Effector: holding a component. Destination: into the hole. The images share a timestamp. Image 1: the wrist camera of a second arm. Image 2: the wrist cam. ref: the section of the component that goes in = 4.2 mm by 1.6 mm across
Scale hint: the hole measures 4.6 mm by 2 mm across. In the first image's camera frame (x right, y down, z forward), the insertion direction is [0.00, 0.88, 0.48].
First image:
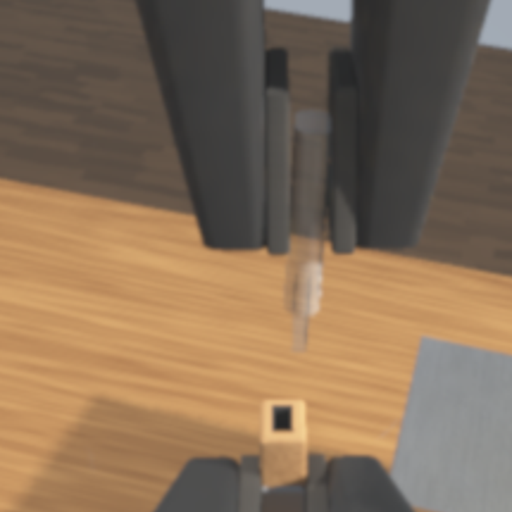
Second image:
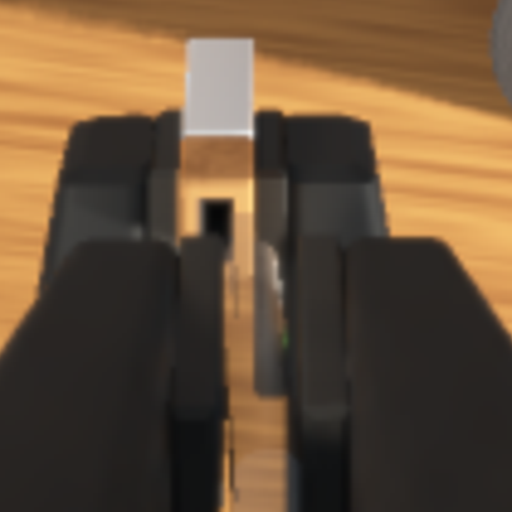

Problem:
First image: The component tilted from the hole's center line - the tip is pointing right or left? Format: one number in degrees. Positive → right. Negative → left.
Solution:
-3

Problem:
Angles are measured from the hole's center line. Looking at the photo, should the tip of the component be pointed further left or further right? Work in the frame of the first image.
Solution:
It should be pointed further right.

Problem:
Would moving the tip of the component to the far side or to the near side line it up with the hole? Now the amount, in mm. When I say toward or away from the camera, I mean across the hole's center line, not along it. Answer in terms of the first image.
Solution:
3.8 mm to the near side

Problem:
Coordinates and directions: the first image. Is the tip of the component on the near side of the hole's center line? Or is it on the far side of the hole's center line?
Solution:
Far side
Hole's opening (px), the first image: (282, 418)
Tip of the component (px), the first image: (298, 342)
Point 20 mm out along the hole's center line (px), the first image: (281, 262)
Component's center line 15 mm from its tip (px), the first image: (306, 224)
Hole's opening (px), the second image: (216, 230)
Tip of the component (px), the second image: (242, 238)
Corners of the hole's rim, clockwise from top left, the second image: (201, 201), (230, 201), (230, 259), (202, 260)
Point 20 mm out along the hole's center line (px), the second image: (209, 399)
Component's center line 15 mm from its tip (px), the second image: (255, 374)
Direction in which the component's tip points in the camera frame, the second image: [-0.10, -0.34, 0.93]
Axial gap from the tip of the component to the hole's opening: 7.7 mm
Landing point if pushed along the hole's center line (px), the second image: (243, 181)
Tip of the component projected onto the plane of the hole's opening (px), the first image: (298, 398)

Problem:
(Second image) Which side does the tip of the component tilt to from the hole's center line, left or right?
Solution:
Left

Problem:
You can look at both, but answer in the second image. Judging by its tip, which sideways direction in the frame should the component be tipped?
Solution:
Right

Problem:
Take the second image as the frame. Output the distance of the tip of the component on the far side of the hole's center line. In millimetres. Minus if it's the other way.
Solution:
-3.9

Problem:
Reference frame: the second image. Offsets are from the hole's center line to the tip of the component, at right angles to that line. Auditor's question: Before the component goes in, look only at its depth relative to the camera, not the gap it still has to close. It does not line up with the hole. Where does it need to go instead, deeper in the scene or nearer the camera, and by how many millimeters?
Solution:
Deeper in the scene, 3.9 mm
